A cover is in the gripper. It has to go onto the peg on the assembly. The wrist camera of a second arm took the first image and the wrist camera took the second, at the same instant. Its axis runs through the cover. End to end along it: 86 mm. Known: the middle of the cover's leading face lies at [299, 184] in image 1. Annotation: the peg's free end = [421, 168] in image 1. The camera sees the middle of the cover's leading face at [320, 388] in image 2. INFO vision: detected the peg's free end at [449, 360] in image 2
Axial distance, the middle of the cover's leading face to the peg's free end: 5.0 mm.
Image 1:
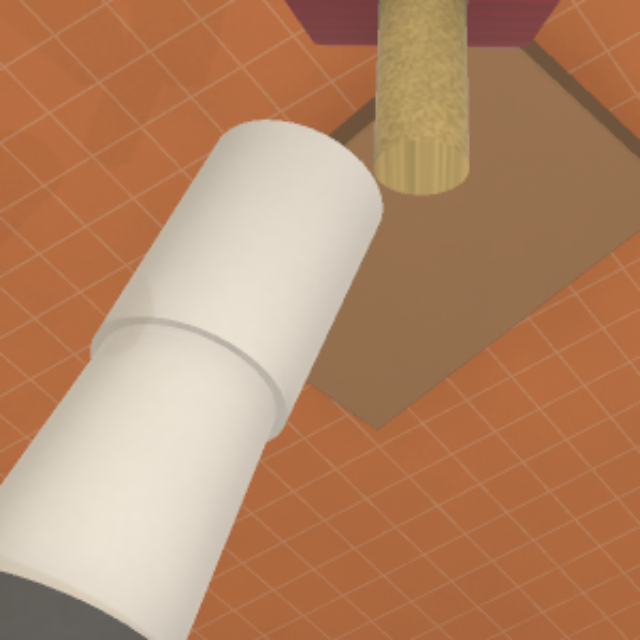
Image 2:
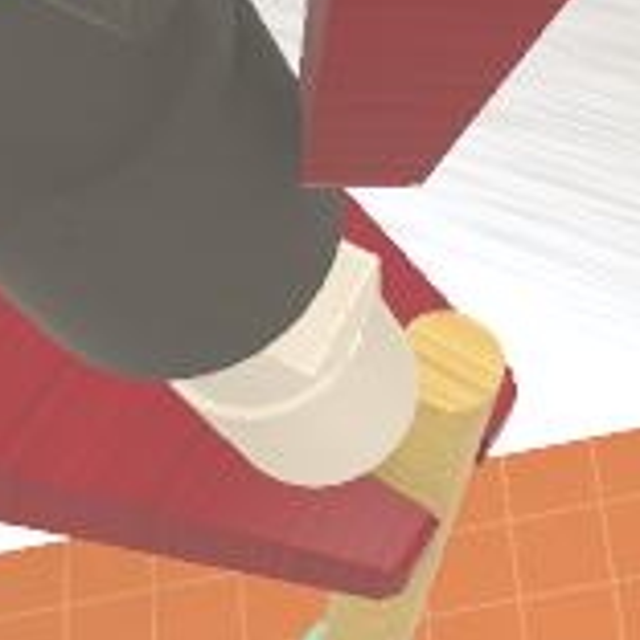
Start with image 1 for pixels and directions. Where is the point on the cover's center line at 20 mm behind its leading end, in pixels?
[175, 408]
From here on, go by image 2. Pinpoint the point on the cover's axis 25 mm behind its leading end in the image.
[226, 275]
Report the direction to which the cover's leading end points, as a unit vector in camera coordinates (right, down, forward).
[0.20, 0.32, 0.93]
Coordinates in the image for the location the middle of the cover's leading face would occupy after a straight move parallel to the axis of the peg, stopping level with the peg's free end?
[313, 421]
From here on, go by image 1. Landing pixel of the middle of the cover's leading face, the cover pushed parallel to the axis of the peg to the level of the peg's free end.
[303, 128]
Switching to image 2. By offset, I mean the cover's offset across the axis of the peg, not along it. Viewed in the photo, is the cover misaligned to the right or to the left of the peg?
Left
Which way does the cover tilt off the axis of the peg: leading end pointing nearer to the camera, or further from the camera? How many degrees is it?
Further, 15°
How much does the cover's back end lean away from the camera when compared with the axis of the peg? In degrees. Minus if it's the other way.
-15
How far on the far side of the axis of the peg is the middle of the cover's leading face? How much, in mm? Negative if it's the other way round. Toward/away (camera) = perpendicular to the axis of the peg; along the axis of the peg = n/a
-7.0
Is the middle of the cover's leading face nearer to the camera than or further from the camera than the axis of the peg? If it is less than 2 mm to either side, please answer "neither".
Nearer
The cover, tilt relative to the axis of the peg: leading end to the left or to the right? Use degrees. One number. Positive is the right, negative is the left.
14
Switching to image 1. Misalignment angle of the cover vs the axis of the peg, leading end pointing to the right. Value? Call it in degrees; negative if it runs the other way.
18
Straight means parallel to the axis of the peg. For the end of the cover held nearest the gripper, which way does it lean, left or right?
left
